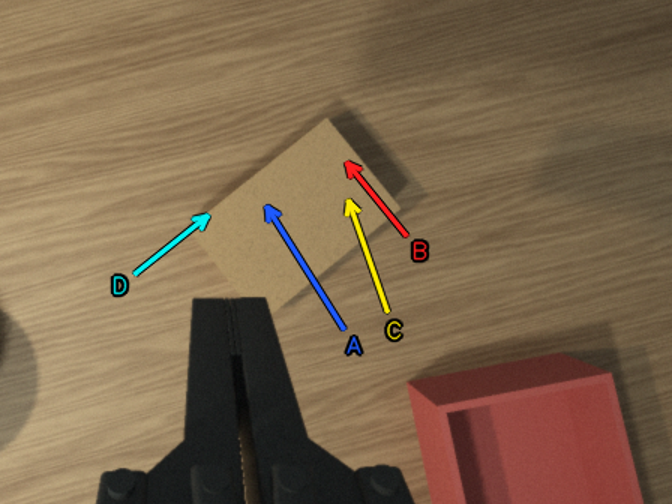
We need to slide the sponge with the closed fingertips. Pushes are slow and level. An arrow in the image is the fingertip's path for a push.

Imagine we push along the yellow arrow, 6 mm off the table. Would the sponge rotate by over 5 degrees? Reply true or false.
true
